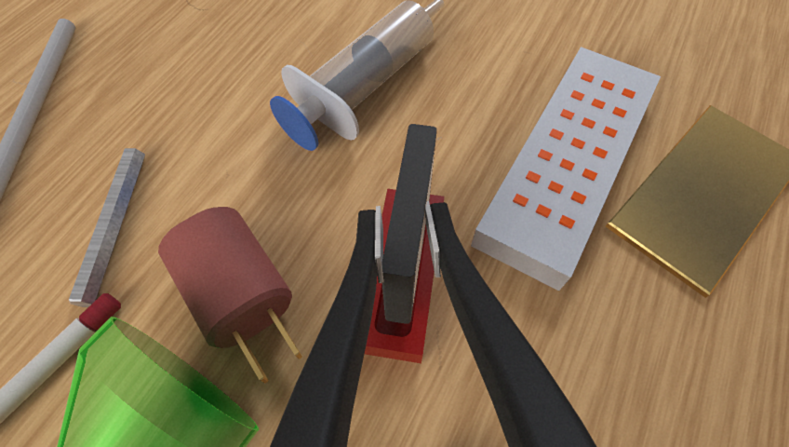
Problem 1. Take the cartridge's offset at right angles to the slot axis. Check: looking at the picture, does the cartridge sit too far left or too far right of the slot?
Too far right

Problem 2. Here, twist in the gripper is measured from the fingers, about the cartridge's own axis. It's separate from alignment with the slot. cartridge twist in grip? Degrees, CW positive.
+14°
